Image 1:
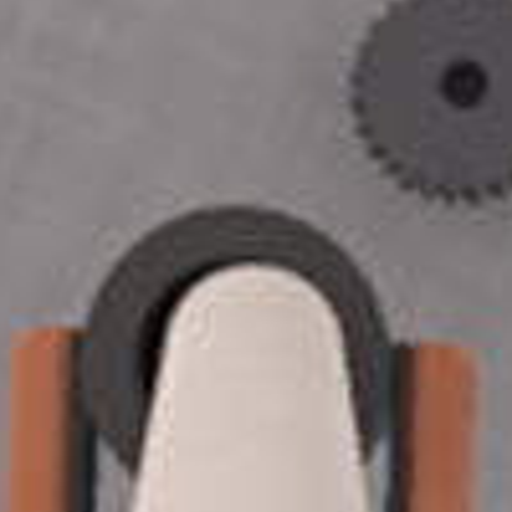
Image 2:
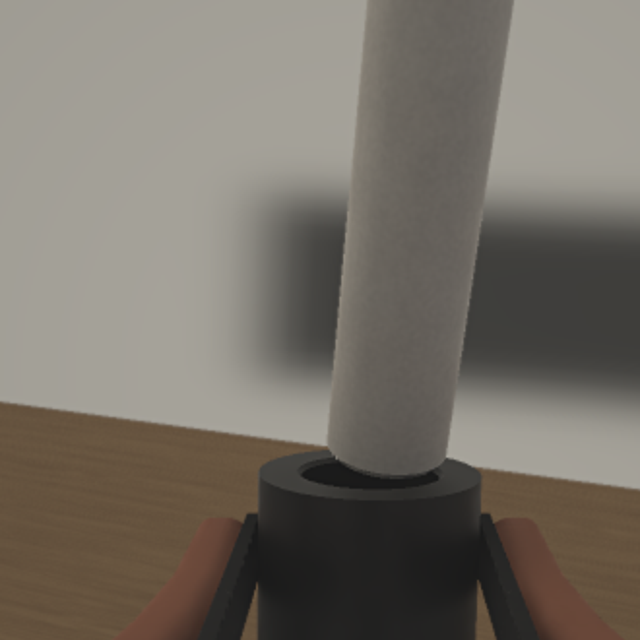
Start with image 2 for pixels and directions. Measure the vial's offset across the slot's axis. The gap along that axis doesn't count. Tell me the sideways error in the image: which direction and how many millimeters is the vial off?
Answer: Right, 2.0 mm
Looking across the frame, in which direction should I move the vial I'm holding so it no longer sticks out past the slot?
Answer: To the left.
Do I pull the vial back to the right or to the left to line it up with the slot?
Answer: left
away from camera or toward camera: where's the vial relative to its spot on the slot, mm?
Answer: away from camera, 0.9 mm
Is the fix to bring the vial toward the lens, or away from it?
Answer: Toward the lens, 0.9 mm.
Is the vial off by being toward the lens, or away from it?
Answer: Away from the lens, 0.9 mm.
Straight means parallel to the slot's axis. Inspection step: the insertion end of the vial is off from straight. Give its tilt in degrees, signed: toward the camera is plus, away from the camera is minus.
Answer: -15°
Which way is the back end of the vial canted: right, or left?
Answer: It's canted right.
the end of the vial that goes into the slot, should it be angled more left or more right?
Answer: right
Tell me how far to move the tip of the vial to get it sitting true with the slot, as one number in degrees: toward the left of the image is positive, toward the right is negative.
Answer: -5°
